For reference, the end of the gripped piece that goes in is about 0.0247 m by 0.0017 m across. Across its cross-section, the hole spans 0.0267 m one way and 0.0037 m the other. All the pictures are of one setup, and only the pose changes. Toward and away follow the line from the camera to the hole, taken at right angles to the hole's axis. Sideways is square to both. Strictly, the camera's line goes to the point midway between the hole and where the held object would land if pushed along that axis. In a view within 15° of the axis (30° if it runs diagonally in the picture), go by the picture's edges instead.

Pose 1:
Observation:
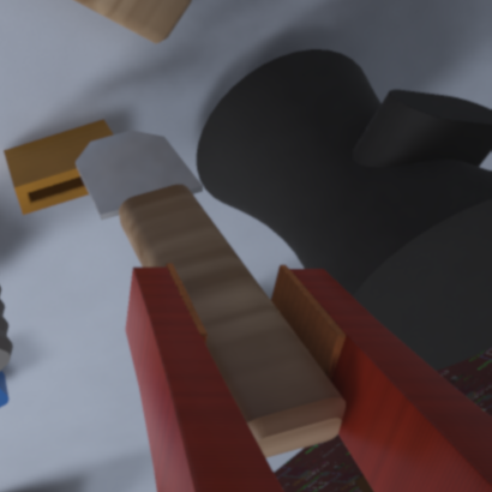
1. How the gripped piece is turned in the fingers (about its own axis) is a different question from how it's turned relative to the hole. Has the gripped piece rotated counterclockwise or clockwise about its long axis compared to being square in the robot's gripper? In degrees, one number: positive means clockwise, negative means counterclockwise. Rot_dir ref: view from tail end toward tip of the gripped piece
-13.6
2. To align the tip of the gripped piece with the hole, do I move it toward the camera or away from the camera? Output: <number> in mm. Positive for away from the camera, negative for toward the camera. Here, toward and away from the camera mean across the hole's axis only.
9.0
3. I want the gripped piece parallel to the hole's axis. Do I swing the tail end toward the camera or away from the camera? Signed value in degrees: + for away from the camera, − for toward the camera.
0.0
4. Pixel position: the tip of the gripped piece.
[111, 137]
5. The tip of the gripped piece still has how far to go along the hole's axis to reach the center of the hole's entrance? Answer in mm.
0.2 mm

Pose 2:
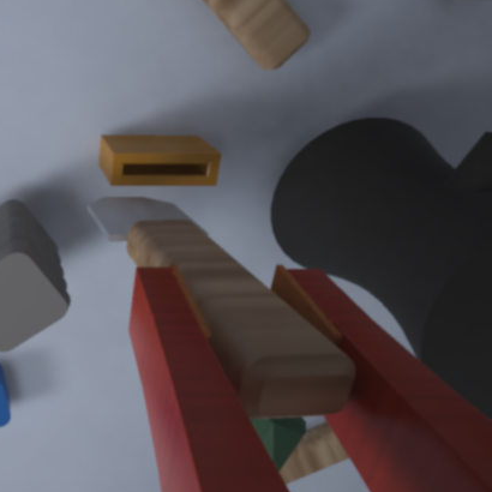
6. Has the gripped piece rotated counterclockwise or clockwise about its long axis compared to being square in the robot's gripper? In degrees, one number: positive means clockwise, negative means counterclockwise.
0.6
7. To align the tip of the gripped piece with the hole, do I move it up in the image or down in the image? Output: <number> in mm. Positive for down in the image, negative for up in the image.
-5.3
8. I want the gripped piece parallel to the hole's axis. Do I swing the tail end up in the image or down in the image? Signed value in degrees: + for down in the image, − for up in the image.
3.8
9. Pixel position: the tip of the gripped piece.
[122, 198]
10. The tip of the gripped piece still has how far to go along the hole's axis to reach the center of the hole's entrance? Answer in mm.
10.0 mm

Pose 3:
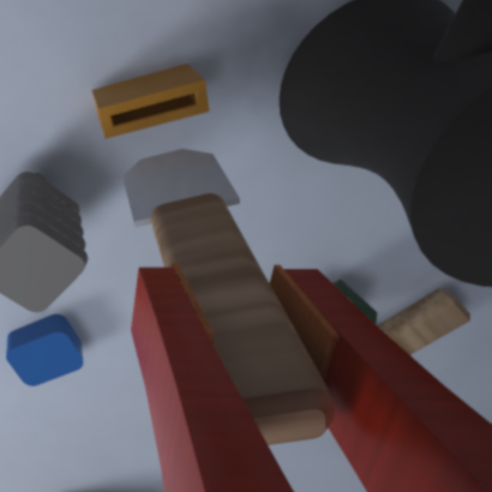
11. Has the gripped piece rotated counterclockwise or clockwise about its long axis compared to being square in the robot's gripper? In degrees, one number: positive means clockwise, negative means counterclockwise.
-18.2
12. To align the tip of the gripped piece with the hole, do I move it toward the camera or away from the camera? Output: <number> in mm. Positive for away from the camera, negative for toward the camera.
-4.2
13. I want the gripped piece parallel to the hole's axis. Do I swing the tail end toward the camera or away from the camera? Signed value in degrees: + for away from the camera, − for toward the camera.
-1.7
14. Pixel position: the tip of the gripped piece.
[161, 155]
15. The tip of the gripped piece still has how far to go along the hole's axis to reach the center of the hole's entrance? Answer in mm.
22.2 mm

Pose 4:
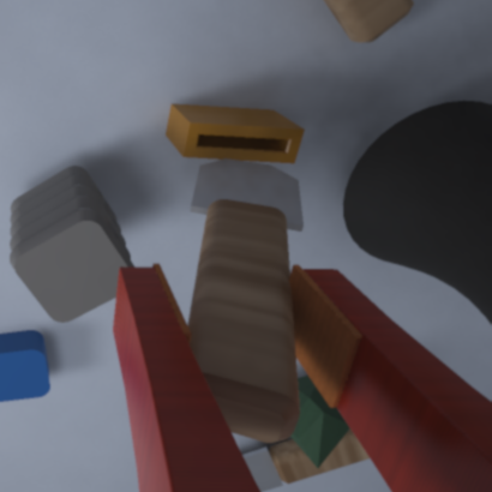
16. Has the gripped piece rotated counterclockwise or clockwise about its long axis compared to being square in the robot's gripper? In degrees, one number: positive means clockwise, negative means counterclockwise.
-1.0
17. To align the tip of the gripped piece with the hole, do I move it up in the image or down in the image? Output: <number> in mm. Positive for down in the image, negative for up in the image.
-2.7
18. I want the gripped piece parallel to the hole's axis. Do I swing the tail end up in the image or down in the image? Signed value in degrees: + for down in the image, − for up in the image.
-5.0
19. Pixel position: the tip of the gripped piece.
[247, 163]
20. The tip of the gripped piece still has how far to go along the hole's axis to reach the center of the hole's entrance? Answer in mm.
9.2 mm

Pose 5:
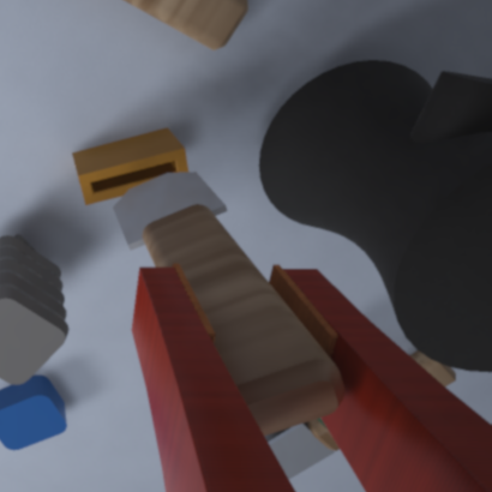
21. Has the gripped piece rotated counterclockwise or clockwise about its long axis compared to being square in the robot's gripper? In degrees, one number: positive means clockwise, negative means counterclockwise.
-26.4
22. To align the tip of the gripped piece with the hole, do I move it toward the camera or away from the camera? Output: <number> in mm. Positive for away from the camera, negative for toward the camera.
1.5
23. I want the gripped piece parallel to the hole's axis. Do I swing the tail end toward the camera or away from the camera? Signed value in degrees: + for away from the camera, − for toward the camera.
2.1
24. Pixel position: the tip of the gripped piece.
[148, 182]
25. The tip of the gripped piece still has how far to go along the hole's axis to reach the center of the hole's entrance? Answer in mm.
10.7 mm

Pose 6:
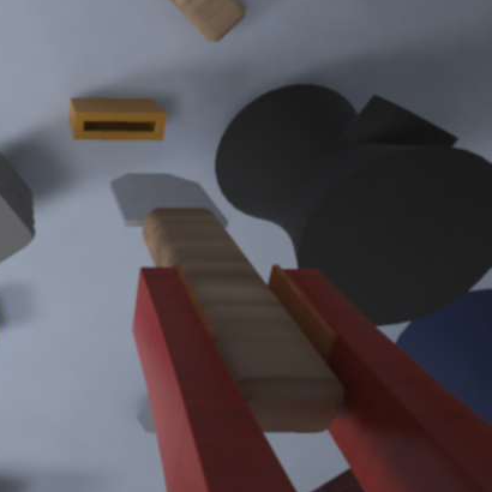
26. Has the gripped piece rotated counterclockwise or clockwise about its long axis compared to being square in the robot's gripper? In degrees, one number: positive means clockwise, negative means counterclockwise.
0.0
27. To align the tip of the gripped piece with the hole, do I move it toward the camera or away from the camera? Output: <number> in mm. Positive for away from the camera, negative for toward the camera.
0.0
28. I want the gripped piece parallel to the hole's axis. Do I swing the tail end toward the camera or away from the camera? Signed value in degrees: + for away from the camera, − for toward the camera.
0.0
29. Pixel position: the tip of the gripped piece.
[147, 174]
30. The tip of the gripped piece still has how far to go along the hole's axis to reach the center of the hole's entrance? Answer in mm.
47.6 mm

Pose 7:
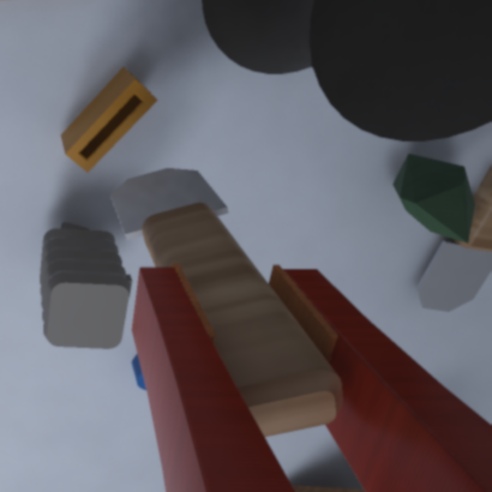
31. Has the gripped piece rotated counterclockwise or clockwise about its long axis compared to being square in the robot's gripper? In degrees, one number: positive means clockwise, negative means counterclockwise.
-18.0
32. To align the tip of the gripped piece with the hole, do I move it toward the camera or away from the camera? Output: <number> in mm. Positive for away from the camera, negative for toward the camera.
-8.1
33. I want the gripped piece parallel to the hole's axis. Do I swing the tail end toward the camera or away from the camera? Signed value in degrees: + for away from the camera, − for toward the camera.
0.0
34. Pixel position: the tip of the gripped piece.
[147, 174]
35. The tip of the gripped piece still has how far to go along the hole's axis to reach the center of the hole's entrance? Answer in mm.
28.6 mm

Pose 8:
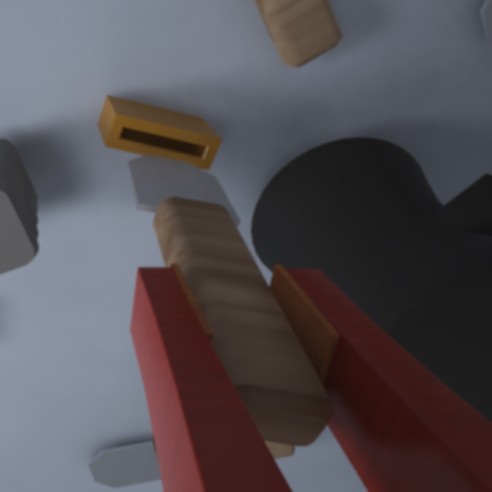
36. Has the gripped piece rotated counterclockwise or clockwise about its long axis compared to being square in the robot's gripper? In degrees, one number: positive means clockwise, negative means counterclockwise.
8.4
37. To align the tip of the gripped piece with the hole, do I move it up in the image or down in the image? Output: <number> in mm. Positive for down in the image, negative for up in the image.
-1.3
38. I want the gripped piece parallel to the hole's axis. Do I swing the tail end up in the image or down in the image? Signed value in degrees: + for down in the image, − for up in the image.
-3.1
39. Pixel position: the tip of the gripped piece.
[165, 159]
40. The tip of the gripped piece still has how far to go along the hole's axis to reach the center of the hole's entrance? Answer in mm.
10.3 mm
